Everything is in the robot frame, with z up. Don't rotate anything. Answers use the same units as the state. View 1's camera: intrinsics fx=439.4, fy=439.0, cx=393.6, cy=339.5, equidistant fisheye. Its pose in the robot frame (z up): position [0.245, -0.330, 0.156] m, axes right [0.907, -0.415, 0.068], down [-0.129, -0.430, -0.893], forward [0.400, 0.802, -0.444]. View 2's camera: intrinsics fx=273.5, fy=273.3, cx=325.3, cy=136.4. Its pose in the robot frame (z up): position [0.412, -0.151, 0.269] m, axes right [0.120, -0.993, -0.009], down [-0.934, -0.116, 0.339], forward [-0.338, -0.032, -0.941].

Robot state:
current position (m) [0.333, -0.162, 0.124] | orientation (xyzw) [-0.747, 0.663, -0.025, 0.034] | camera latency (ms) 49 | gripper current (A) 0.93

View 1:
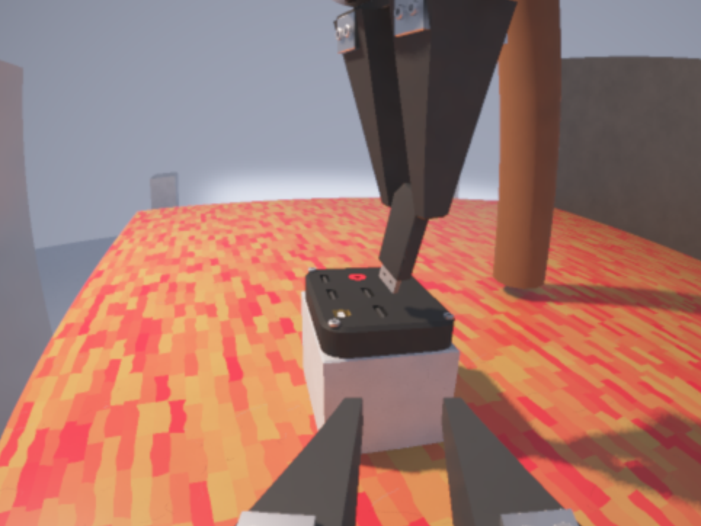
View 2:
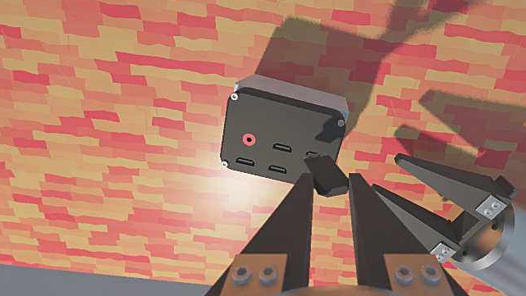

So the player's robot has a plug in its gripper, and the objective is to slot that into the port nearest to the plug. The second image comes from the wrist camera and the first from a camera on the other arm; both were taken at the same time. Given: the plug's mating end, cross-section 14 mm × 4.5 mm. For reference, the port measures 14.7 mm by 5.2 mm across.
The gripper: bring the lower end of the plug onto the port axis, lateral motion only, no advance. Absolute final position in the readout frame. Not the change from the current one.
[0.328, -0.164, 0.124]
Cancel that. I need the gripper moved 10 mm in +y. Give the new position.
[0.333, -0.152, 0.124]
